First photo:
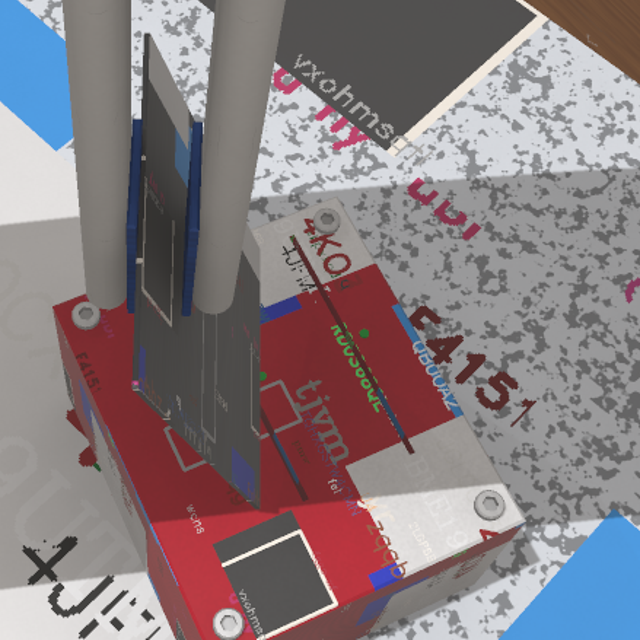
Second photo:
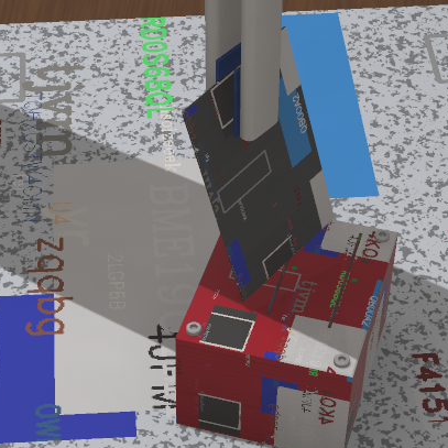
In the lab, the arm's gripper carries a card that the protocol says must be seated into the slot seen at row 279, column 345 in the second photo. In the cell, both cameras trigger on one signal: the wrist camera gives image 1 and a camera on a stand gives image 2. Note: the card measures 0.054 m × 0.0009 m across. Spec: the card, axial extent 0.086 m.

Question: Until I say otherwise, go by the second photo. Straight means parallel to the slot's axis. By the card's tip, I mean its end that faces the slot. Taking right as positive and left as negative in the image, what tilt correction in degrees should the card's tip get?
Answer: -16°
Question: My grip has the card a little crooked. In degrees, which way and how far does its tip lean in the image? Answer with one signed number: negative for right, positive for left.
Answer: -16°
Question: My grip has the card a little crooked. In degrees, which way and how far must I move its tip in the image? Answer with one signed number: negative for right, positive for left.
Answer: 16°
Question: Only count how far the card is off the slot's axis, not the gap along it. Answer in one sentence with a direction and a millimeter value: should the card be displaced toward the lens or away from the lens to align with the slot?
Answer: It should be displaced 2.5 mm toward the lens.
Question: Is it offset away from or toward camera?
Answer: Away
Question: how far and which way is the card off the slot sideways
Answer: 22.1 mm left
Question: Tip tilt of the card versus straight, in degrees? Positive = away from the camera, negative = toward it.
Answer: -3°
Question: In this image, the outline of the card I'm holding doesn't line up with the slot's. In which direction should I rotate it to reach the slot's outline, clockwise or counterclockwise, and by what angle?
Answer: Counterclockwise, 26°.
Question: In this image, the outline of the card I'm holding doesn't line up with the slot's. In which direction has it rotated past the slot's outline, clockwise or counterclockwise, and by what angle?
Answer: Clockwise, 26°.
